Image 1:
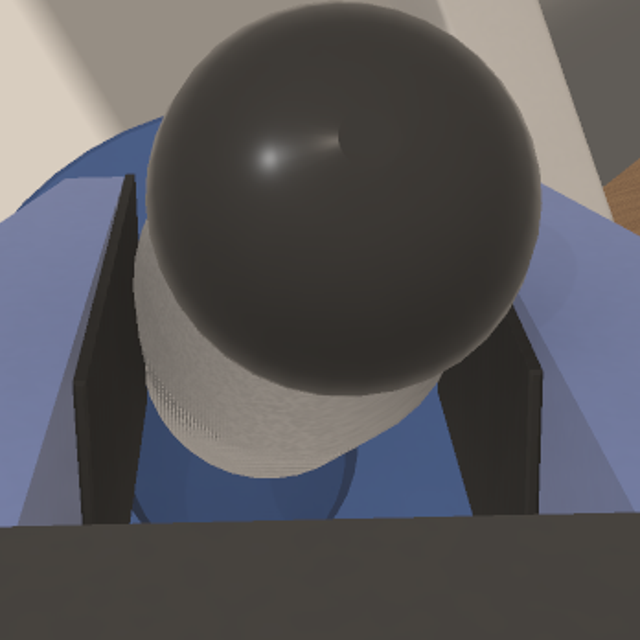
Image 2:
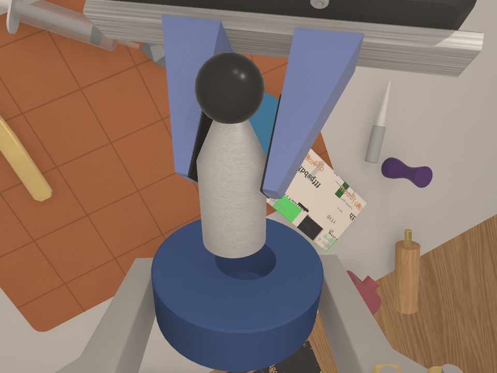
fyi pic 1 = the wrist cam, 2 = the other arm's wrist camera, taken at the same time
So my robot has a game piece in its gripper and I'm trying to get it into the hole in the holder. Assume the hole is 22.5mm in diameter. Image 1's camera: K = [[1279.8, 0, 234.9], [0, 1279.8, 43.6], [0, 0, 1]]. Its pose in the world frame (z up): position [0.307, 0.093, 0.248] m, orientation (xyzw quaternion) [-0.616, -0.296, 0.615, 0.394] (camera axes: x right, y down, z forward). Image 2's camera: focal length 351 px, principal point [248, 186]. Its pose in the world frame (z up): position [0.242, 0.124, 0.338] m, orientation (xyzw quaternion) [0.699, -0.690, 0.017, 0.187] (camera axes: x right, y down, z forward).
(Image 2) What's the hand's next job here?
Swing the game piece's back end 3° to the right, pivoting on its leading end. Move the game piece 4.3 mm to the right and 5.2 mm away from the viewer. Then guide it straight in.
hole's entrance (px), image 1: [235, 436]
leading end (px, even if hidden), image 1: [266, 347]
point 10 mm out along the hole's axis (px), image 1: [234, 426]
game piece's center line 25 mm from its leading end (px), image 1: [293, 291]
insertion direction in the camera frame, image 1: [0.01, 0.37, 0.93]
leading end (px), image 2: [234, 239]
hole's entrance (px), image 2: [245, 258]
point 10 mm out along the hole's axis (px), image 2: [247, 235]
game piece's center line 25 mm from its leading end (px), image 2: [232, 171]
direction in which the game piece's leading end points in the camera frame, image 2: [0.01, 0.88, 0.47]
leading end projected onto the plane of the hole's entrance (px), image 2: [233, 267]
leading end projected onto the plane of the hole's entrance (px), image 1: [264, 367]
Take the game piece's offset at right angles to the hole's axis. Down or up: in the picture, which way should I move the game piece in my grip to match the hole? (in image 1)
down
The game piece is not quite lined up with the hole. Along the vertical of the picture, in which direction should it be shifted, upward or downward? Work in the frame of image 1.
Downward
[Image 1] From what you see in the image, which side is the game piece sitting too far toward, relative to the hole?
The right
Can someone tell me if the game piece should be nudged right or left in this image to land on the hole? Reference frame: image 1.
It should be nudged left.
